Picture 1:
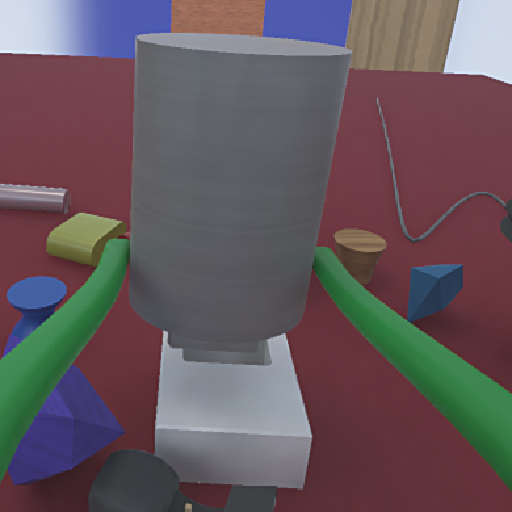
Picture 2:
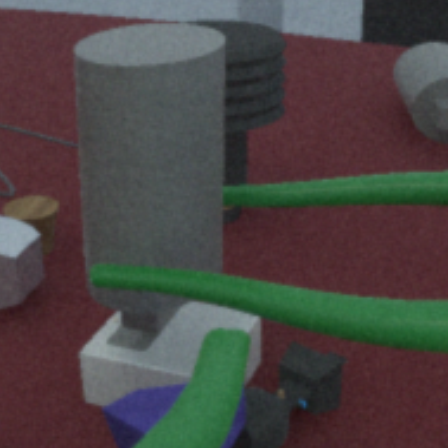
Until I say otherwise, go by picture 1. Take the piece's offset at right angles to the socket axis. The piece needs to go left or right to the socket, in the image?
Right
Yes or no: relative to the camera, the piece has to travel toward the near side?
No
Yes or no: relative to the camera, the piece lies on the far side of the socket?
No
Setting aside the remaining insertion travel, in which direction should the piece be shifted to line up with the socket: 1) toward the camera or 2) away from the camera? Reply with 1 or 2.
2
